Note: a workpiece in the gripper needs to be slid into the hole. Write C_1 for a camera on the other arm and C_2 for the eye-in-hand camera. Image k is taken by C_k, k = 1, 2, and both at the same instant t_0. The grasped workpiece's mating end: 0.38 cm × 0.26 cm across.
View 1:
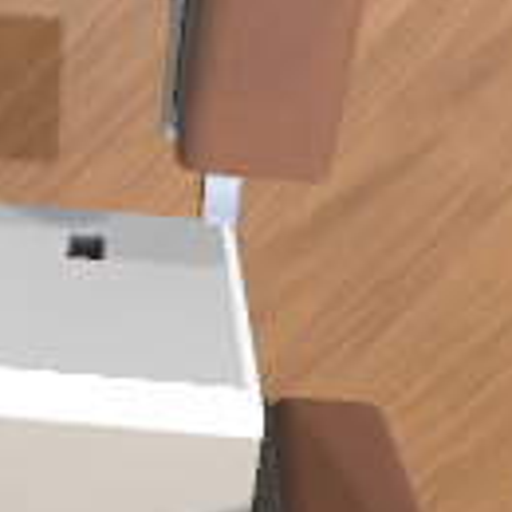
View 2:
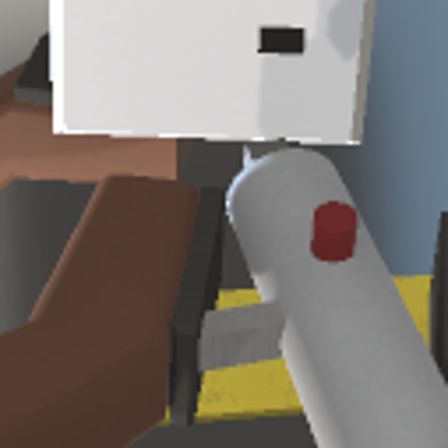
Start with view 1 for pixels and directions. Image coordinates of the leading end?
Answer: (216, 220)

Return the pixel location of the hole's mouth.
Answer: (86, 247)

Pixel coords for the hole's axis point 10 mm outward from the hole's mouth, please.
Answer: (97, 129)

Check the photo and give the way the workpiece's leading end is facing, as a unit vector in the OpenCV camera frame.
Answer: [-0.07, 0.99, 0.12]

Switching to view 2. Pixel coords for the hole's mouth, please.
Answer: (281, 40)

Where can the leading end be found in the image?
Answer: (264, 150)

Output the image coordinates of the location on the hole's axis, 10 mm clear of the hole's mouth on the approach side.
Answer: (283, 104)

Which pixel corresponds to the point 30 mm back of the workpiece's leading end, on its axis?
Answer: (373, 395)

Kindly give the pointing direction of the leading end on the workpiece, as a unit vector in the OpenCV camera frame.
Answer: [-0.28, -0.48, 0.83]

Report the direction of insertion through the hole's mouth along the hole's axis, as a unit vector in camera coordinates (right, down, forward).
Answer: [-0.01, -0.49, 0.87]

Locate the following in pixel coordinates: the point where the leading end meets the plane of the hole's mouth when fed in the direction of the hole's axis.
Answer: (263, 126)

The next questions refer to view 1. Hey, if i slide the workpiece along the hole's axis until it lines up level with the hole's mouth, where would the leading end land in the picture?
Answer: (210, 263)

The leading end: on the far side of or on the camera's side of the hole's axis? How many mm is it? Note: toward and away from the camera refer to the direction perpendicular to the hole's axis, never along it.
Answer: camera's side, 0.5 mm

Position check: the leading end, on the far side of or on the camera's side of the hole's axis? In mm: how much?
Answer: camera's side, 0.5 mm

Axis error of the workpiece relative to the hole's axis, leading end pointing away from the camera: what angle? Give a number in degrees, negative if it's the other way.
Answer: -15

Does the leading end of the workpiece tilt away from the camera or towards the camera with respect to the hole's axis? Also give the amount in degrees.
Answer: towards, 15°

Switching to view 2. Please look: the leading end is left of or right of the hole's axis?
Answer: left

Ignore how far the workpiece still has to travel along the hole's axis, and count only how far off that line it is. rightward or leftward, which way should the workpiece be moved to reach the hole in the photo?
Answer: rightward
